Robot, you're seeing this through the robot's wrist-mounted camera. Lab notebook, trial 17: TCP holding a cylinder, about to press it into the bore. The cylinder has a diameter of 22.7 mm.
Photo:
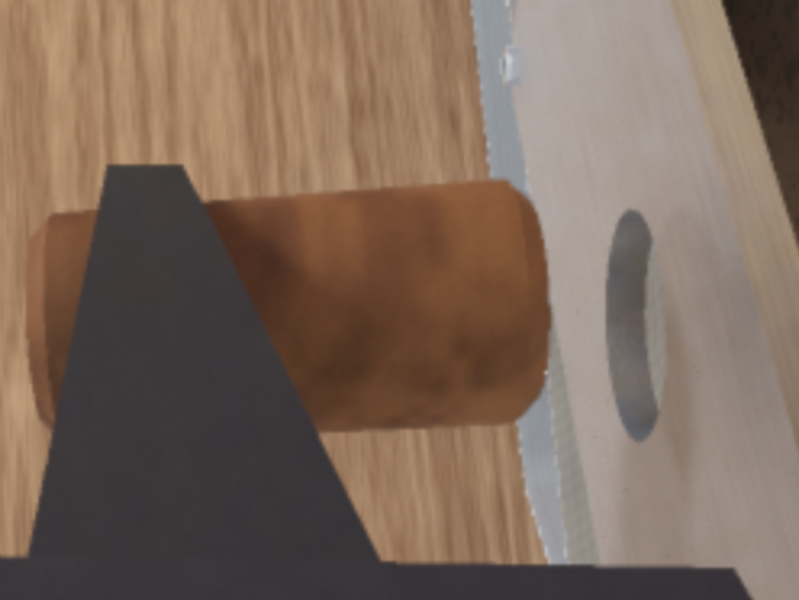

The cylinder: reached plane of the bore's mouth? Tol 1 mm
no
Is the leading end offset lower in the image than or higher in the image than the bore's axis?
higher
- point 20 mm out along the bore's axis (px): (423, 338)
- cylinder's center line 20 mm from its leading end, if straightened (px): (307, 314)
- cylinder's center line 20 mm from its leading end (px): (308, 314)
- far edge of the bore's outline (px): (605, 326)
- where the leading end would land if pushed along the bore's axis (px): (664, 292)
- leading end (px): (529, 301)
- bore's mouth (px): (633, 326)
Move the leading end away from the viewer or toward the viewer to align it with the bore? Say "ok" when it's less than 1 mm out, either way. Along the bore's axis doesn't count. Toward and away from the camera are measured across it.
away
